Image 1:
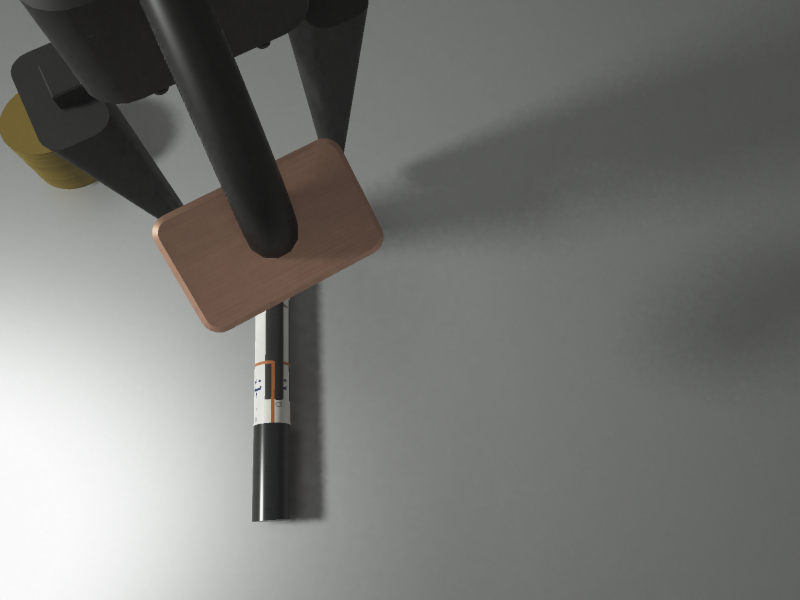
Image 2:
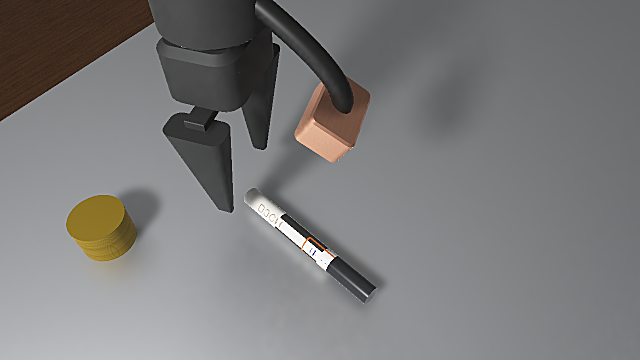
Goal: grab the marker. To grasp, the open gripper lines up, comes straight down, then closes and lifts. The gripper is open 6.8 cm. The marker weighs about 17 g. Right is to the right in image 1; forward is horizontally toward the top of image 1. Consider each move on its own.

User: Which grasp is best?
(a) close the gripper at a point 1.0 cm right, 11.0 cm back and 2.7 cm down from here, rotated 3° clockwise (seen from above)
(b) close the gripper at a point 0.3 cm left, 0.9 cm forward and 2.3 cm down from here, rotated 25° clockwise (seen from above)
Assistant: (a)

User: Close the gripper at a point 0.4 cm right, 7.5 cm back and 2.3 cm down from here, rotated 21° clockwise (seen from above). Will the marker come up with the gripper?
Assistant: Yes

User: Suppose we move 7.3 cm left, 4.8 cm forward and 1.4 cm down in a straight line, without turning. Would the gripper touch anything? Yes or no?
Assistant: Yes

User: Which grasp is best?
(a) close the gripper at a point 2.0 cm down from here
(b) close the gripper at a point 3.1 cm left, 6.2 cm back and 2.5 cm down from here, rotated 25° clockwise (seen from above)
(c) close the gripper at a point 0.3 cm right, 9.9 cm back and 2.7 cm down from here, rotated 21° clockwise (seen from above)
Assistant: (c)

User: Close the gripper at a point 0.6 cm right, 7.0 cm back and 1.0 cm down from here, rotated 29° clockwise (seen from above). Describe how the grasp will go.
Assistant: The fingers miss it, and close on air.

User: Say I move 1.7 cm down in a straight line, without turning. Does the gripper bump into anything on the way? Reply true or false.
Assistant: false

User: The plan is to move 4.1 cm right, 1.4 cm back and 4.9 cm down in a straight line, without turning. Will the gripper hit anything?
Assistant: Yes.

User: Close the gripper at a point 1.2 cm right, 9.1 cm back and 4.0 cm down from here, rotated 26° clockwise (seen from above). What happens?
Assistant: A finger hits the table on the way in.

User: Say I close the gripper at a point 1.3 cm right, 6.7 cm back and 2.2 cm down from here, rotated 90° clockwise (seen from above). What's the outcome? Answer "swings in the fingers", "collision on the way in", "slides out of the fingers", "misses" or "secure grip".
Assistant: collision on the way in
